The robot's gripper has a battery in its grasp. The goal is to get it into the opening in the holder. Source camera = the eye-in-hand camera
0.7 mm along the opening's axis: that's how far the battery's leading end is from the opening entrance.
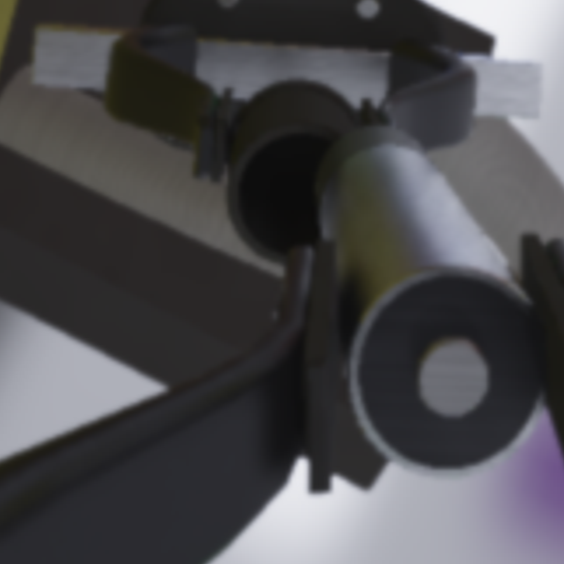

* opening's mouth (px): (299,194)
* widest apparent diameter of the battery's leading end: 123 px
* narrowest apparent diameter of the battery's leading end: 118 px
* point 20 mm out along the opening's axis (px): (302,243)
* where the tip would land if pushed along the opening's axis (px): (375,184)
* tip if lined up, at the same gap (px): (299,196)
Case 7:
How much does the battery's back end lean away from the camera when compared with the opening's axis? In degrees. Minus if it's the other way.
-3.4
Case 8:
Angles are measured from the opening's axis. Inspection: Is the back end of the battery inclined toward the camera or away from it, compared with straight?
The back end is inclined 3.4° toward the camera.
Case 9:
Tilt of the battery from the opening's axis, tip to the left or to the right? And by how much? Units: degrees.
left, 0.9°
